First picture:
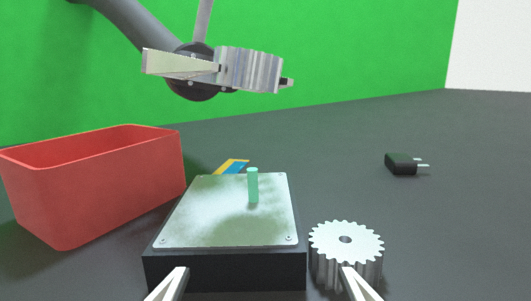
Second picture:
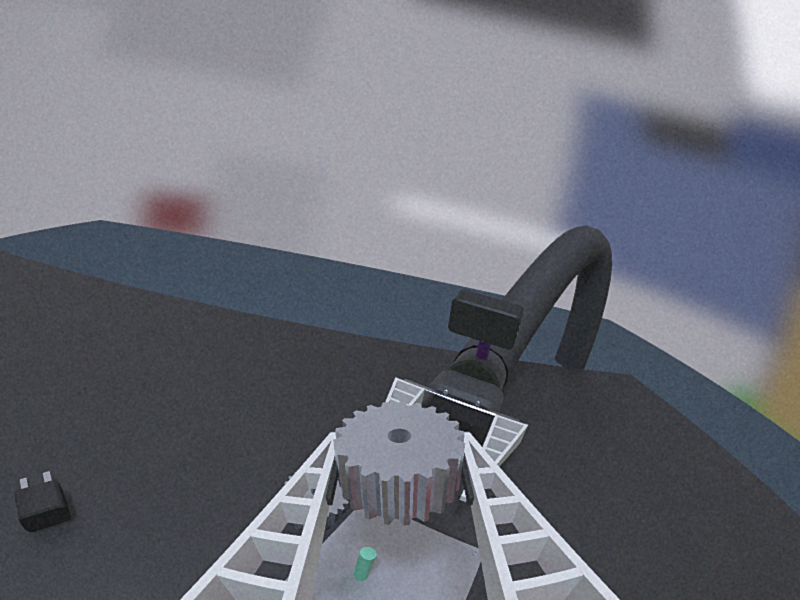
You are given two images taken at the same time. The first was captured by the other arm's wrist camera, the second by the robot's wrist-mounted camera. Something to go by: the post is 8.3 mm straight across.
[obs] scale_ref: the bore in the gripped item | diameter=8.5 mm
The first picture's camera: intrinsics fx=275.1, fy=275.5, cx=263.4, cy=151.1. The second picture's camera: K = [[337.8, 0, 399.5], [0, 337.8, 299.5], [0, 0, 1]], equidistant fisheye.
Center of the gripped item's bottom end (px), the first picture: [244, 87]
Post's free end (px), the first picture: [252, 169]
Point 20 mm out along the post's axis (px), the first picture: [250, 143]
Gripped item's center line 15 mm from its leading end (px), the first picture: [247, 65]
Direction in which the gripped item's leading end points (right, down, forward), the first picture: [-0.17, 0.96, 0.20]
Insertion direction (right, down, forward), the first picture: [0.03, 0.95, 0.30]
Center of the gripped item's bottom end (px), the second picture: [399, 479]
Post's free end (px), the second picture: [368, 553]
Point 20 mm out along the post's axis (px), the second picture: [375, 532]
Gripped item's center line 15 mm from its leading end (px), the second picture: [399, 451]
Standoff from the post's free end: 60.4 mm
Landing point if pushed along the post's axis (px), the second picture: [372, 555]
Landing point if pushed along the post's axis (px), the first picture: [248, 169]
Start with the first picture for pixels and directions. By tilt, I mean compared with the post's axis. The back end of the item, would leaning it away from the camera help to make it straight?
No
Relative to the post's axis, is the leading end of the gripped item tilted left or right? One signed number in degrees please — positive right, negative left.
-12
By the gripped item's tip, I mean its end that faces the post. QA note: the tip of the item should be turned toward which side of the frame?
Right
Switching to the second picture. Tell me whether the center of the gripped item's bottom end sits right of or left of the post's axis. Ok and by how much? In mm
2.5 mm right
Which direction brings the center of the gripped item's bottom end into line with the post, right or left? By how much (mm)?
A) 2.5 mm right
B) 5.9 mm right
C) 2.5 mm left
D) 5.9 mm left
C
